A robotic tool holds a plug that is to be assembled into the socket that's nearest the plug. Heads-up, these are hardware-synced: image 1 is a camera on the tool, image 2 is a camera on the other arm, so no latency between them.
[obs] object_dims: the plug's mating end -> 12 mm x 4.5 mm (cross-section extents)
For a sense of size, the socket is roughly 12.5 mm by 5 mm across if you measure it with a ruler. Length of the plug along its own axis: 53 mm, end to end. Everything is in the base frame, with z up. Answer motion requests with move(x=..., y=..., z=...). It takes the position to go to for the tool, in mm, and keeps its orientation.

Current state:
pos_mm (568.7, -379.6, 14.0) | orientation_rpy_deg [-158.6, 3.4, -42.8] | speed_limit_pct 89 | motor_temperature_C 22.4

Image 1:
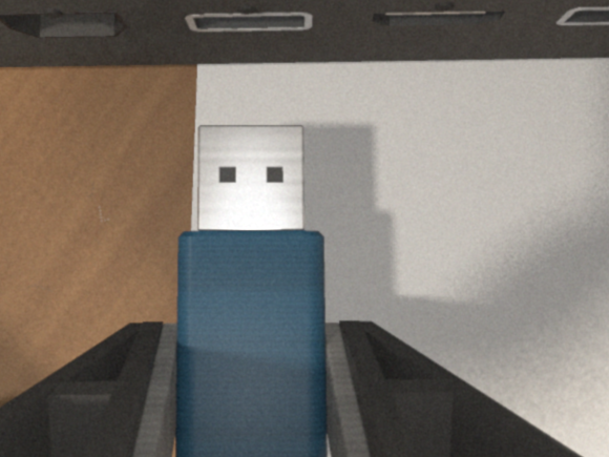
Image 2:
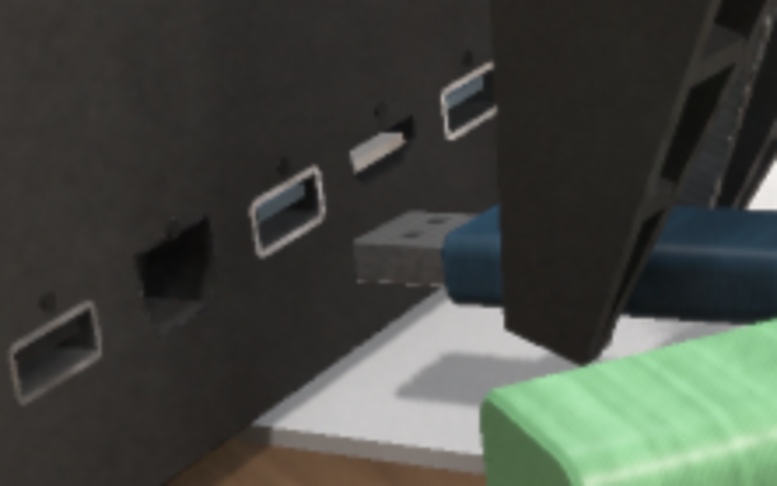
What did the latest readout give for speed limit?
89%

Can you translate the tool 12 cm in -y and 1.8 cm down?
move(x=568.7, y=-499.6, z=-4.0)
